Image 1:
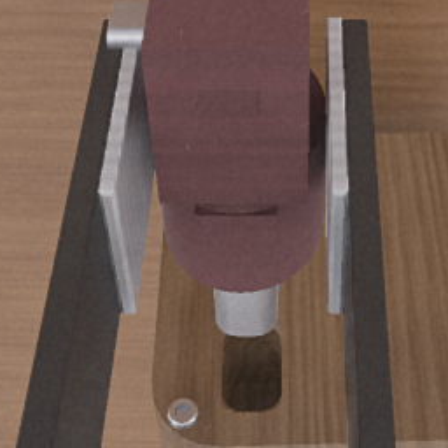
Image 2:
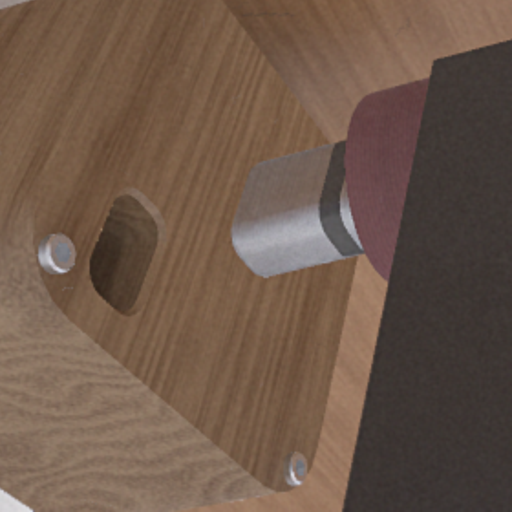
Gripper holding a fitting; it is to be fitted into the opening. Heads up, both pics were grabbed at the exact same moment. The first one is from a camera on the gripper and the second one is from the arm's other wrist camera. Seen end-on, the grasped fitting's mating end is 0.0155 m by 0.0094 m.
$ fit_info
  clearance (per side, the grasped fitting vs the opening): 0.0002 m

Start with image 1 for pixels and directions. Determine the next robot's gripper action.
It's lined up and straight, so guide it straight in.
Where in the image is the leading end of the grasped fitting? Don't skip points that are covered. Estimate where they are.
[248, 294]
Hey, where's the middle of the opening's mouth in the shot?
[252, 364]
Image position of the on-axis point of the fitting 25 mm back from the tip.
[243, 186]
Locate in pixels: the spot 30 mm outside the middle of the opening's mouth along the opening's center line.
[245, 253]
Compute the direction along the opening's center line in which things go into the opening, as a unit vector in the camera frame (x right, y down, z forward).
[0.00, 0.74, 0.67]
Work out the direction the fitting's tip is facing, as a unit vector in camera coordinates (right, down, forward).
[0.00, 0.76, 0.65]
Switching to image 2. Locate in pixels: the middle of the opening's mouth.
[130, 250]
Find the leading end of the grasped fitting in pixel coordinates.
[259, 219]
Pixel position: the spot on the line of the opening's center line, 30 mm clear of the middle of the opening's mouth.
[329, 202]
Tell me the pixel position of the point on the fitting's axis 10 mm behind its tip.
[328, 202]
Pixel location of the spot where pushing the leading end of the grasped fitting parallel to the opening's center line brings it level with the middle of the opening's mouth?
[129, 250]
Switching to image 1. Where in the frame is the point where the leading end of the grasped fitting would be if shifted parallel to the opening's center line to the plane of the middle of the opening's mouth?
[252, 364]
